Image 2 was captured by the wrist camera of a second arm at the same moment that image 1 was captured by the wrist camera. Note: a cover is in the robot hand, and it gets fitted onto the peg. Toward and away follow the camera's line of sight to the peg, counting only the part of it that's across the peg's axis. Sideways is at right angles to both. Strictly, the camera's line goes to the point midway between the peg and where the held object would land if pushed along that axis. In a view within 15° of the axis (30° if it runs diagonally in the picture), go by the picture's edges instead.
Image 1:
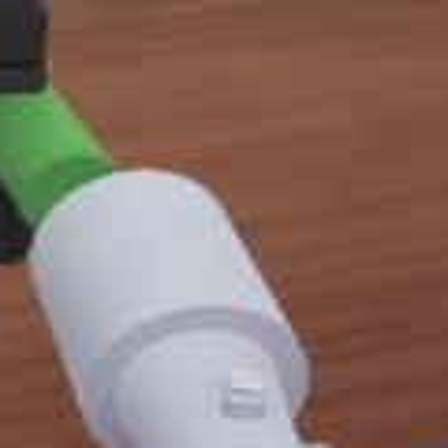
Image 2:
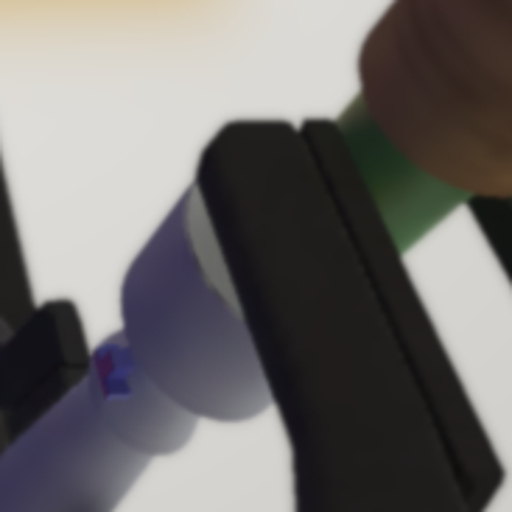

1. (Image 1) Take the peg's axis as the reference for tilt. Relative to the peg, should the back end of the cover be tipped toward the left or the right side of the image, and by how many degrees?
Toward the right side, 7 degrees

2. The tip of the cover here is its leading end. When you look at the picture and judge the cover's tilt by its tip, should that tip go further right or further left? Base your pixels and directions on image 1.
The tip should go further left.

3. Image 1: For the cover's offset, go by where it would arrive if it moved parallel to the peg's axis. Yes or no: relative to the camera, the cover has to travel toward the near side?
Yes

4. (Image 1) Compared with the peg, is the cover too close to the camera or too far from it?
Too far

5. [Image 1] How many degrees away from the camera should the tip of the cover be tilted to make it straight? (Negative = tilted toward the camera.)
2°

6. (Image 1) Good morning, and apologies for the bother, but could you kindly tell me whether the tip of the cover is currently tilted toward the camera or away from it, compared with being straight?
Toward

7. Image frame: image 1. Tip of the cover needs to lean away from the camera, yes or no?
Yes

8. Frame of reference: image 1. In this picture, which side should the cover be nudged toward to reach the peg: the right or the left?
It should be nudged toward the left.

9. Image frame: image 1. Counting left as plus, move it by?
1.1 mm
